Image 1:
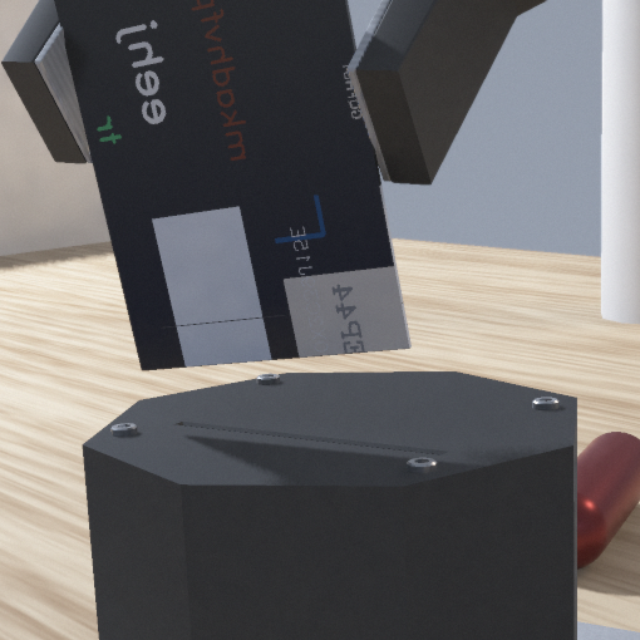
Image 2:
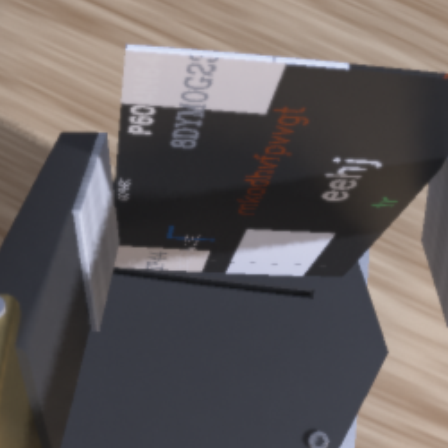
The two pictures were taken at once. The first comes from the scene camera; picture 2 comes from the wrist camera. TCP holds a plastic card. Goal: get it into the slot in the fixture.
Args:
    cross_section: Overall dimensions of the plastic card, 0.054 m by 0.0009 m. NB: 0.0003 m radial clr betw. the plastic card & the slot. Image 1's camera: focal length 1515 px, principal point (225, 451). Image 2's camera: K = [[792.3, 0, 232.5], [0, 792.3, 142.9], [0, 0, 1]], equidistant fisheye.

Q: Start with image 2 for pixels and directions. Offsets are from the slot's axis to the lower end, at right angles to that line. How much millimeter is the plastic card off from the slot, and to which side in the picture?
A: 6.3 mm to the right

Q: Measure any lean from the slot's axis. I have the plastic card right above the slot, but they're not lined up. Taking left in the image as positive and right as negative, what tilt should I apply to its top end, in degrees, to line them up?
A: 7°

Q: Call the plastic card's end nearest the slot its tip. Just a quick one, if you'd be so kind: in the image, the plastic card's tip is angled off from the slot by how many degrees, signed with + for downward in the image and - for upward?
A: +6°

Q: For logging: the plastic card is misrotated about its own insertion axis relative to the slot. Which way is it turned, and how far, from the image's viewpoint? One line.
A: counterclockwise 6 degrees
